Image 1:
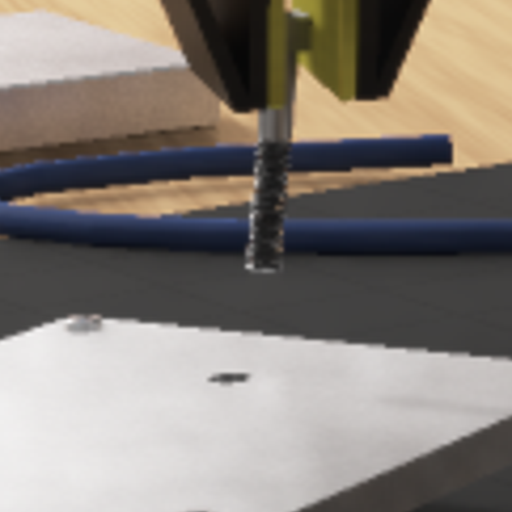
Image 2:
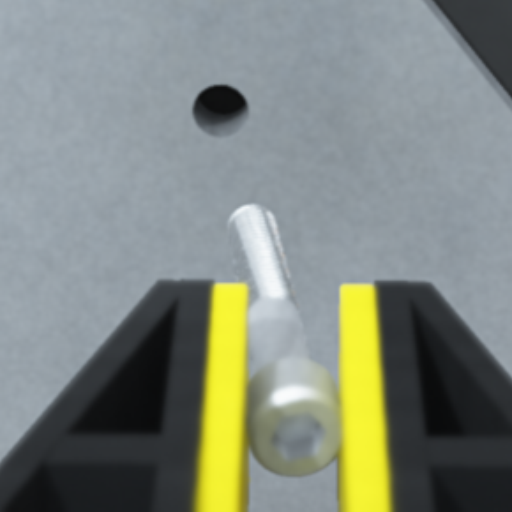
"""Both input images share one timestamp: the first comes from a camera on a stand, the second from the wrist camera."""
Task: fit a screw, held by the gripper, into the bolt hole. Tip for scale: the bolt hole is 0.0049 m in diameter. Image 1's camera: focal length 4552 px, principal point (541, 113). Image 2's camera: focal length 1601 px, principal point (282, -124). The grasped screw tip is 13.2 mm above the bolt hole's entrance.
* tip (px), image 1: (263, 269)
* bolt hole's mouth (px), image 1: (230, 378)
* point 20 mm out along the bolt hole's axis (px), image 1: (222, 205)
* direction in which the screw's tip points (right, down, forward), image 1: [-0.09, 0.99, 0.14]
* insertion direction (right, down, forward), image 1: [0.03, 0.98, 0.18]
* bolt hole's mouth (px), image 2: (220, 110)
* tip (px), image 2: (251, 227)
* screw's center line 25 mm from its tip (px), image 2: (290, 399)
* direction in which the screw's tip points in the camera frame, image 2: [-0.12, -0.23, 0.97]
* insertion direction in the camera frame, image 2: [0.01, -0.23, 0.97]
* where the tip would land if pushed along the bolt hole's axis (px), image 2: (255, 160)
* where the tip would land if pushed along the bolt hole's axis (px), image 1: (268, 383)

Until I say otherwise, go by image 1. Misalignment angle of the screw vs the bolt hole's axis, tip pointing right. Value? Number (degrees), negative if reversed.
-7

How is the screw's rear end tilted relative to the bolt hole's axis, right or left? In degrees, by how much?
right, 7°

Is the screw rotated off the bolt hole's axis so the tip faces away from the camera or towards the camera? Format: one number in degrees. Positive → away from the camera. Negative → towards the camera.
-2

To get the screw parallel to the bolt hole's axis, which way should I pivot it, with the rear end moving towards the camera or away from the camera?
towards

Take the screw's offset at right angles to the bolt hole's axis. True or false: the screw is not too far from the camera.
True

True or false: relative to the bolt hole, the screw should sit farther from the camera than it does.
True
